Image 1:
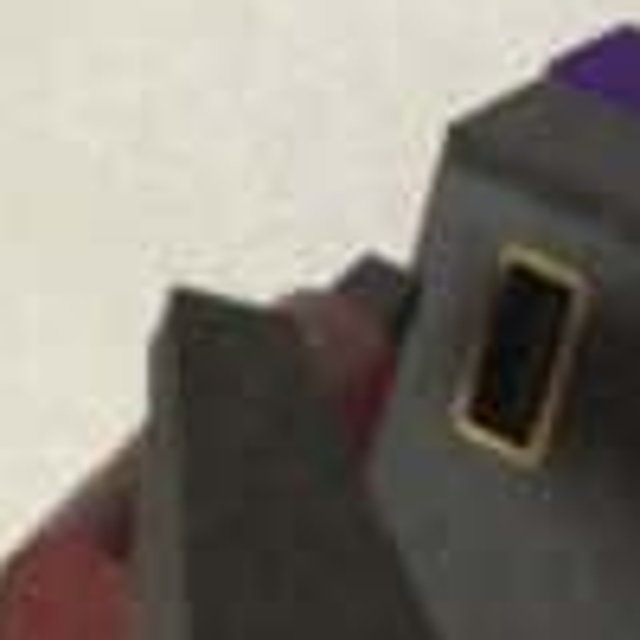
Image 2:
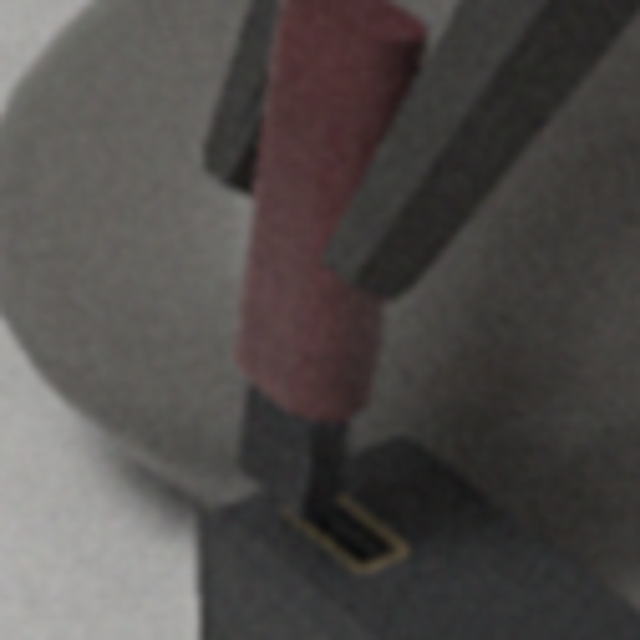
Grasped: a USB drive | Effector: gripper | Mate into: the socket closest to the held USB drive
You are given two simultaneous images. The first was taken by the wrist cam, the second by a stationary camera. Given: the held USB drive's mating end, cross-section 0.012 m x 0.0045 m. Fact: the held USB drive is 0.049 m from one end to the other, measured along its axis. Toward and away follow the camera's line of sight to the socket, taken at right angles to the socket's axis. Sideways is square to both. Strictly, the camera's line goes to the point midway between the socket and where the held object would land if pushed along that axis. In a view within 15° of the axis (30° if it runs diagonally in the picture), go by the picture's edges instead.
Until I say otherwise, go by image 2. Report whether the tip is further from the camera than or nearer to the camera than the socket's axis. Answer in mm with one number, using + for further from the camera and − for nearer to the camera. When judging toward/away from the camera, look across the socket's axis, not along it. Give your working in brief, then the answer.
Image 2: tip at (285, 491), socket at (344, 530)
Image 1: tip at (372, 340), socket at (519, 355)
Let g be the gap along the axis, d the offset away from image 2's camera, and s the offset to the right in image 2
s ≈ -6.1 mm
In image 2 it looks 3.6 mm out along the axis: 0.81 g + 0.58 d + 0.01 s = 3.6
In image 1 it looks 7.6 mm out along the axis: 0.52 g - 0.86 d + 0.03 s = 7.6
Solving: g = 7.7 mm, d = -4.4 mm
So: -4.4

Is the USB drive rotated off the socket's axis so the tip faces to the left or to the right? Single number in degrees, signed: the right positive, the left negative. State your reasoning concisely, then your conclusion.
Tip at (285, 491)
30 mm back along its center line: (326, 211)
If it were straight, that would be at (286, 223)
The difference has a component of 39.7 px to the right
At about 10.76 px/mm, that's 39.7 / 10.76 = 3.7 mm
Its back end leans asin(3.7 / 30) = 7° that way, so its tip points to the left
So: -7

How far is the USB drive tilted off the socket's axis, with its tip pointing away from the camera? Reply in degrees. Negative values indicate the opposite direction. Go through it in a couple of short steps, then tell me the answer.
Tip at (285, 491)
30 mm back along its center line: (326, 211)
If it were straight, that would be at (286, 223)
The difference has a component of 16.6 px further from the camera
At about 5.35 px/mm, that's 16.6 / 5.35 = 3.1 mm
Its back end leans asin(3.1 / 30) = 6° that way, so its tip points nearer to the camera
So: -6
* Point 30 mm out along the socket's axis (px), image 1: (302, 507)
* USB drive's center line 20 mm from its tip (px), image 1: (264, 456)
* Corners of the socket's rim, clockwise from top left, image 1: (509, 255), (577, 287), (529, 454), (463, 420)
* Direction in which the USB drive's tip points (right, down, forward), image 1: [0.38, -0.13, 0.91]
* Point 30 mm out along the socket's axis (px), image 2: (350, 273)
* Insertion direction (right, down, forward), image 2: [-0.03, 0.75, 0.66]
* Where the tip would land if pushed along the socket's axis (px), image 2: (285, 554)
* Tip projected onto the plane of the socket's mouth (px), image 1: (424, 308)

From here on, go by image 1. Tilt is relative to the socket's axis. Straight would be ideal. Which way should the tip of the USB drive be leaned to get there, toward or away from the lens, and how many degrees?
Toward the lens, 6°

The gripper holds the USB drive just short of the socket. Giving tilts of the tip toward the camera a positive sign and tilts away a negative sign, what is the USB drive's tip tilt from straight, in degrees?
-6°
